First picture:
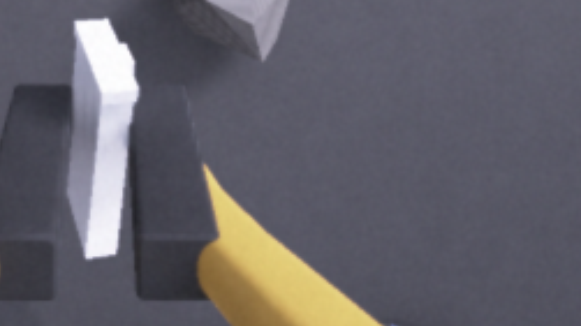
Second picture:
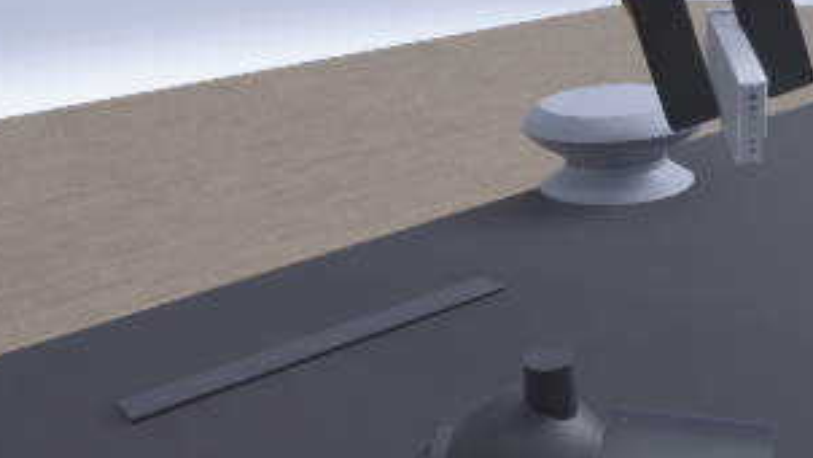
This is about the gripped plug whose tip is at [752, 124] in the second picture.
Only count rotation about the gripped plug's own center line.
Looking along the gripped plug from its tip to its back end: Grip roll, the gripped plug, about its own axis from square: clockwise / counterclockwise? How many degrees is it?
Clockwise, 15 deg
